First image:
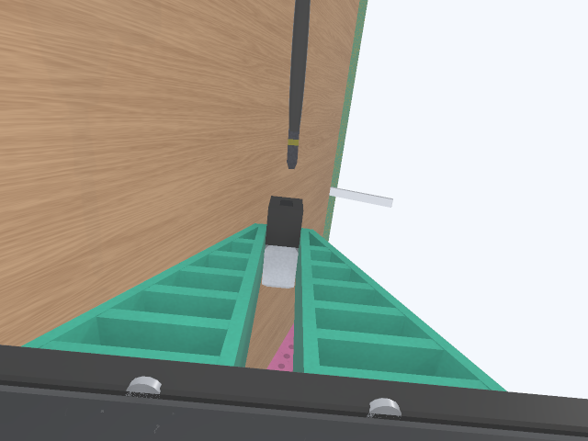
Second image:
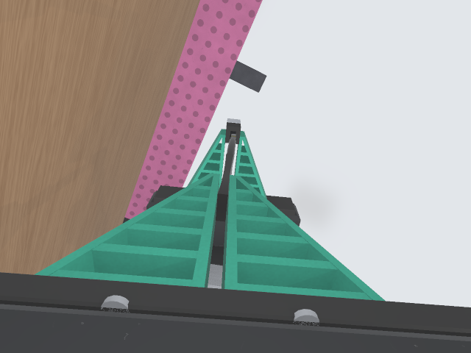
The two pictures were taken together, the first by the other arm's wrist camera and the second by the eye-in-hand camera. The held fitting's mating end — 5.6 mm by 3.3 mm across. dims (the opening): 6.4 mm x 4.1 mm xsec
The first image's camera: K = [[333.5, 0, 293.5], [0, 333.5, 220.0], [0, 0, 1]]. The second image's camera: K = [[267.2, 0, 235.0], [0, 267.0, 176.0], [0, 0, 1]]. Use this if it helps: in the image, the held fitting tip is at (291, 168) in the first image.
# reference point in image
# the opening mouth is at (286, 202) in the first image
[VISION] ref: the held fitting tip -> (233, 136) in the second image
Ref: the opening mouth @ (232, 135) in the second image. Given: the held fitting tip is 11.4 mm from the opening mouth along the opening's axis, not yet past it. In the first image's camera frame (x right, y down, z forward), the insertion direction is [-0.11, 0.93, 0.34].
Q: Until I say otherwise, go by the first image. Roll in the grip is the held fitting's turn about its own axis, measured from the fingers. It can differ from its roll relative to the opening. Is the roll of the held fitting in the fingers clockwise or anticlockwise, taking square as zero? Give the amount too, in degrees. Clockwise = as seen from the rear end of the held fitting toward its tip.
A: Hard to tell from this view: probably between 5 degrees clockwise and 23 degrees anticlockwise. A closer look or another angle would help.
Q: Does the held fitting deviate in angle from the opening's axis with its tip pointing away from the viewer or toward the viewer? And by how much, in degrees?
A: 0 degrees
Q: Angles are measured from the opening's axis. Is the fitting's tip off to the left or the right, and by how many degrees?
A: The right, 2°
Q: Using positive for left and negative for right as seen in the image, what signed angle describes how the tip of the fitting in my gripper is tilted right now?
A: -2°
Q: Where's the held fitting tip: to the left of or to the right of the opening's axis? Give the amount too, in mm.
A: Right, 0.5 mm
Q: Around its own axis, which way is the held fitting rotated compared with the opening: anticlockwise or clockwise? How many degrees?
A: Hard to tell from this view: probably between 24 degrees clockwise and 4 degrees anticlockwise. A closer look or another angle would help.
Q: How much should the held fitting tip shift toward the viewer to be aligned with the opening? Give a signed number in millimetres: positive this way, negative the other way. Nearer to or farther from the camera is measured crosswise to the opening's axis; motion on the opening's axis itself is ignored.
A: 2.0
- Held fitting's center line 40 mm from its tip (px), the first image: (300, 30)
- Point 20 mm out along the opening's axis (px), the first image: (292, 142)
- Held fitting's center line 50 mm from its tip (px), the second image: (229, 160)
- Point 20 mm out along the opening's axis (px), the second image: (232, 142)
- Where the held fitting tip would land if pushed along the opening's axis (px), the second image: (233, 132)
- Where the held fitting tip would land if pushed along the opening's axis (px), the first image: (288, 201)
